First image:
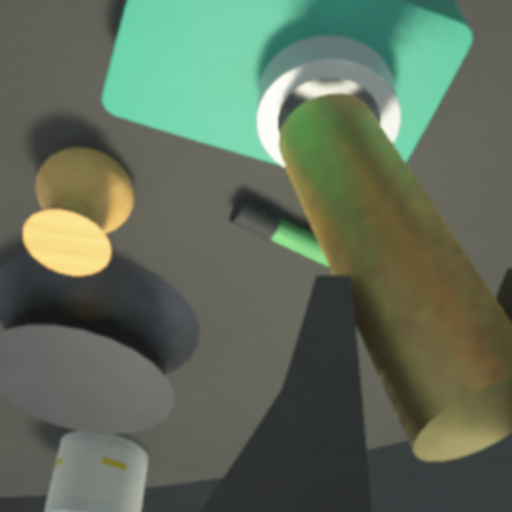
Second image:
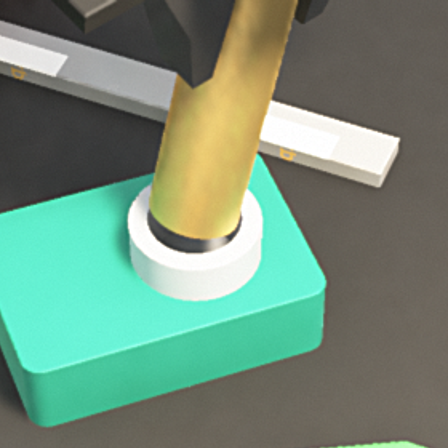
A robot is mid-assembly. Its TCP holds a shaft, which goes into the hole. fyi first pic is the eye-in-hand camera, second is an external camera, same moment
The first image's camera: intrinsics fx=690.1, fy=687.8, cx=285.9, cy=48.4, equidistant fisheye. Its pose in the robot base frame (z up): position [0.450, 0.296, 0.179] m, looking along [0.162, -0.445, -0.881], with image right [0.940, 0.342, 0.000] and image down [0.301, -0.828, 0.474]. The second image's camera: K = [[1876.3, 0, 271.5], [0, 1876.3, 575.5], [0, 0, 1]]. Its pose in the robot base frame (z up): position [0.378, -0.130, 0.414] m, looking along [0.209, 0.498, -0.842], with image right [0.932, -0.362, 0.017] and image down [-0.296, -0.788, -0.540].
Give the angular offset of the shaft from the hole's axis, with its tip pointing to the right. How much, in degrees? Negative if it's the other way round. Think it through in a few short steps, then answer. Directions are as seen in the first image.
Tip at (326, 135)
50 mm back along its center line: (407, 282)
If it were straight, that would be at (339, 288)
The difference has a component of 69.0 px to the right
At about 5.28 px/mm, that's 69.0 / 5.28 = 13.1 mm
Its tail end leans asin(13.1 / 50) = 15° that way, so its tip points to the left
=> -15

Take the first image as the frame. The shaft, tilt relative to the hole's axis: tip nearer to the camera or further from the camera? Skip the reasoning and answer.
nearer
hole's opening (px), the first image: (329, 123)
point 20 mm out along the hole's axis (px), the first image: (333, 172)
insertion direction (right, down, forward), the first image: [0.00, -0.47, 0.88]
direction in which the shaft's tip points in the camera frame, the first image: [-0.26, -0.47, 0.84]
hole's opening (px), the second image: (194, 218)
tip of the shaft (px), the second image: (193, 209)
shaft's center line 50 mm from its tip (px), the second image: (233, 50)
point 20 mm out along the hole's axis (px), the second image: (193, 165)
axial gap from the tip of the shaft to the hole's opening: 4.6 mm
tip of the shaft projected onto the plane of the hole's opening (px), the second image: (194, 221)
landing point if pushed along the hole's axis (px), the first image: (325, 125)
